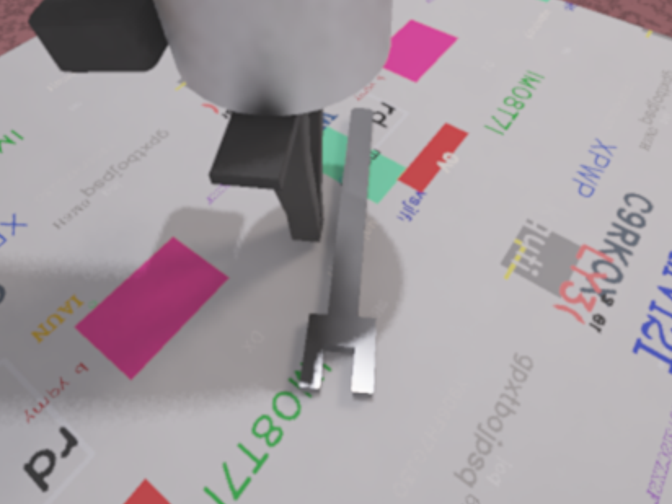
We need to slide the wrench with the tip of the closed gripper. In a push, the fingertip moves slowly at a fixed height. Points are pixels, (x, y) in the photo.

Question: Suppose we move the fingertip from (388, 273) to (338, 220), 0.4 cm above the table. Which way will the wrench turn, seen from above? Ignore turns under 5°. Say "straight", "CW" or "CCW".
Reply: straight
